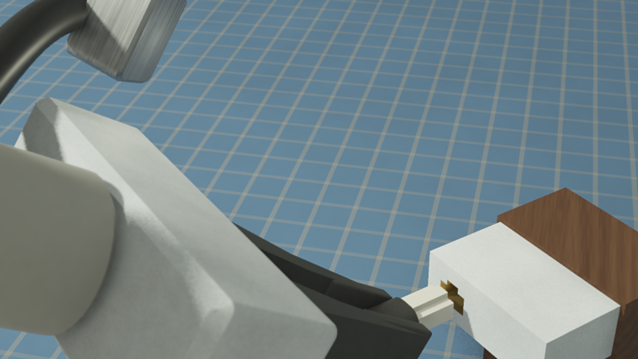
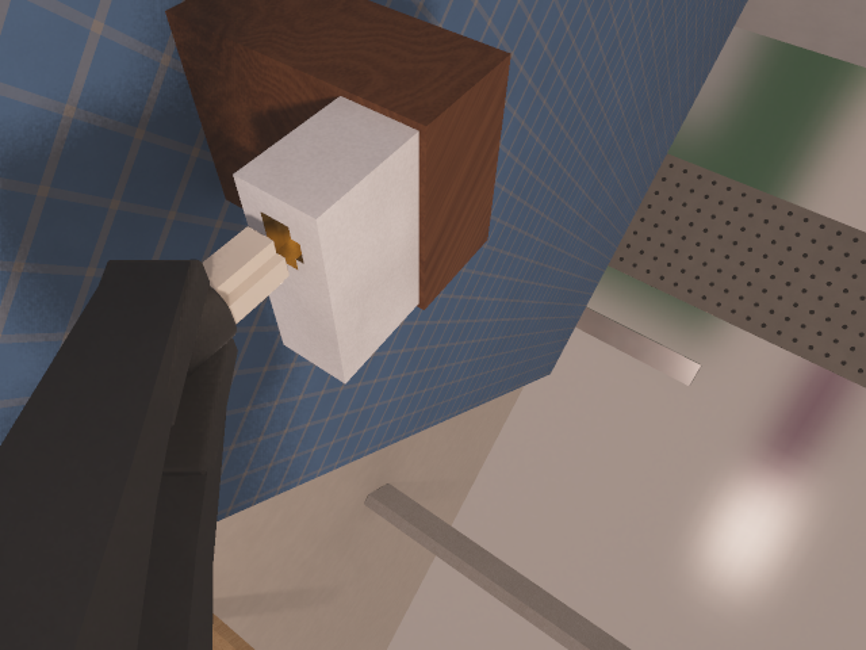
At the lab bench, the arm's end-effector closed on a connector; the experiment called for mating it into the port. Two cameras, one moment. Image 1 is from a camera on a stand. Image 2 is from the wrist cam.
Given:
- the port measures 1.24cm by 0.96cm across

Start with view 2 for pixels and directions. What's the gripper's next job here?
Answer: It's lined up and straight, so slide it straight in.
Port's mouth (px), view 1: [451, 297]
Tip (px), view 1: [442, 301]
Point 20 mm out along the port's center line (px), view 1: [404, 319]
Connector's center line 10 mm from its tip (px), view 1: [418, 312]
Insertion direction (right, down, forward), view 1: [0.84, -0.30, 0.45]
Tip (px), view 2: [267, 254]
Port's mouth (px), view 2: [279, 241]
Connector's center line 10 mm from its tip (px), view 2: [229, 285]
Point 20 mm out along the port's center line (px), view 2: [204, 305]
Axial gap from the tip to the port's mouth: 3.9 mm
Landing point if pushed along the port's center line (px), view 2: [280, 242]
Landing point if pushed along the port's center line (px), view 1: [451, 297]
